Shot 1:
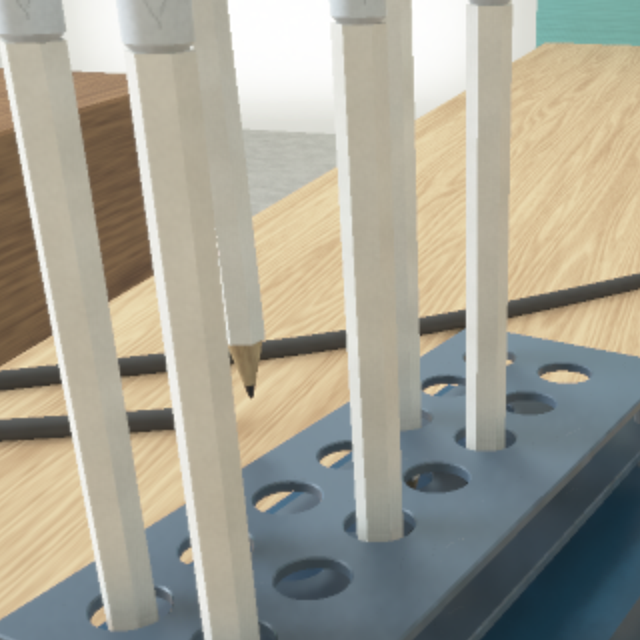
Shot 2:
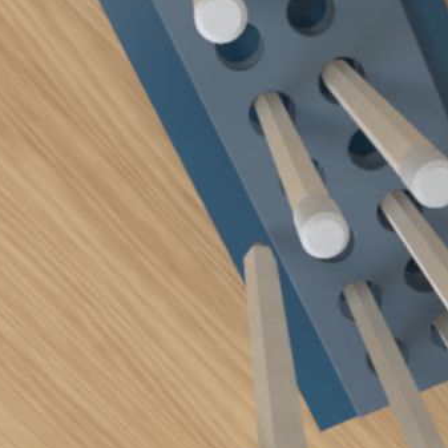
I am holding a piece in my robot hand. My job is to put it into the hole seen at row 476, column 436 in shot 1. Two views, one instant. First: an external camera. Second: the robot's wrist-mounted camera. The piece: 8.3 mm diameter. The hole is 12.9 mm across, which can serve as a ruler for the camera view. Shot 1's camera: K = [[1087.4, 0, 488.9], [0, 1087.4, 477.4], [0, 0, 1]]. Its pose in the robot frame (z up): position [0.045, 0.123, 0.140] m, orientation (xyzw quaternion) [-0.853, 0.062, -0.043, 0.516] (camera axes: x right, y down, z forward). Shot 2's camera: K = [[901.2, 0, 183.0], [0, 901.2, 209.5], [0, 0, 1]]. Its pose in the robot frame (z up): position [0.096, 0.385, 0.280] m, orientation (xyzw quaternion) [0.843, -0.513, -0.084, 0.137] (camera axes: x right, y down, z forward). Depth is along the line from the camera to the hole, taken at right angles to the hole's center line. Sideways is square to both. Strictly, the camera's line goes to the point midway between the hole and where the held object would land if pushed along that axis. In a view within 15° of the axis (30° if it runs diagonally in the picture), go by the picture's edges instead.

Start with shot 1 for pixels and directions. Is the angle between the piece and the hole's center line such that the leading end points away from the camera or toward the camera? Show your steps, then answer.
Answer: If it were straight, the piece would be seen about 67° from end-on
It's seen about 69° from end-on
Its tail end leans 69 - 67 = 2° away from the camera, so its leading end points toward the camera
=> toward

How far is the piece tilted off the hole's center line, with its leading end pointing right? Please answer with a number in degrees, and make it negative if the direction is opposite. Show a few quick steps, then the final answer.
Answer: Leading end at [251, 397]
50 mm back along its center line: [220, 139]
If it were straight, that would be at [225, 140]
The difference has a component of 5.9 px left
At about 5.7 px/mm, that's 5.9 / 5.7 = 1.0 mm
Its tail end leans asin(1.0 / 50) = 1° that way, so its leading end points right
=> 1

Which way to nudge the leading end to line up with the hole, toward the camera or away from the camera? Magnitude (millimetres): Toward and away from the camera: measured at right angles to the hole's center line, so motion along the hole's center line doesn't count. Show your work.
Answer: Shot 1: leading end at [251, 397], hole at [436, 476]
Shot 2: leading end at [257, 242], hole at [372, 147]
Let g be the gap along the axis, d the offset away from shot 1's camera, and s the offset to the right in shot 1
s ≈ -35.4 mm
In shot 1 it looks 16.3 mm out along the axis: 0.89 g + 0.46 d + 0.04 s = 16.3
In shot 2 it looks 1.5 mm out along the axis: 0.32 g - 0.88 d - 0.36 s = 1.5
Solving: g = 11.2 mm, d = 16.8 mm
=> 16.8 mm toward
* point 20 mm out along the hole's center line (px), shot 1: [435, 382]
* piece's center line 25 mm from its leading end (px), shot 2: [262, 278]
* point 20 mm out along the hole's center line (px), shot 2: [387, 167]
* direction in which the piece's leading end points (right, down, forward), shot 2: [0.03, -0.32, 0.95]
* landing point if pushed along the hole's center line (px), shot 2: [254, 228]
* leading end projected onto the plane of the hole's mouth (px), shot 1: [256, 448]
